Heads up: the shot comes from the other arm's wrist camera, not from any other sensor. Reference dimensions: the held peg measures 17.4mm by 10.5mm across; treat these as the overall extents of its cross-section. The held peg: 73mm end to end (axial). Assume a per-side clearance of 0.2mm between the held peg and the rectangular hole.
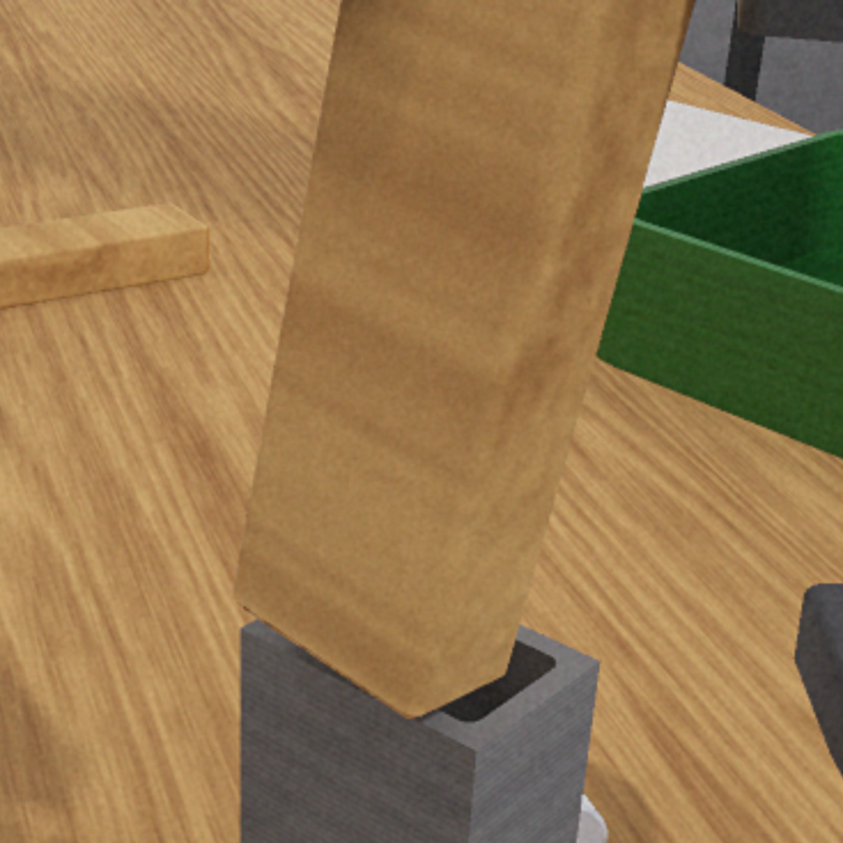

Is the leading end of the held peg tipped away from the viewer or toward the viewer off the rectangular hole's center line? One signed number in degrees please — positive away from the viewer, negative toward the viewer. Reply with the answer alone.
-2
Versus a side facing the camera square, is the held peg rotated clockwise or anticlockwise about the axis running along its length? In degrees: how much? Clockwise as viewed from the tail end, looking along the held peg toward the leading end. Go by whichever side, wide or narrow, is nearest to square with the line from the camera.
35° clockwise
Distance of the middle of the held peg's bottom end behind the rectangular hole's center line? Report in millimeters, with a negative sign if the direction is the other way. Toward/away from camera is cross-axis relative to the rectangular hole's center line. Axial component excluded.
-4.5
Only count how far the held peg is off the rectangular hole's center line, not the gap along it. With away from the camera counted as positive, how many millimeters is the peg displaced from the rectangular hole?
-4.5 mm
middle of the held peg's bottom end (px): (364, 646)
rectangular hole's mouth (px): (418, 644)
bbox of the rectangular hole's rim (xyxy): [277, 573, 563, 726]
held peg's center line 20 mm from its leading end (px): (426, 380)
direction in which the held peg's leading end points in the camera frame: [-0.20, 0.86, 0.47]
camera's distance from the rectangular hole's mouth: 11.9 cm
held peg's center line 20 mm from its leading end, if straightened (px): (376, 378)
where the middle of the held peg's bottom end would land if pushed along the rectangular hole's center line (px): (363, 676)
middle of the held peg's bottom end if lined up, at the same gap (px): (420, 614)
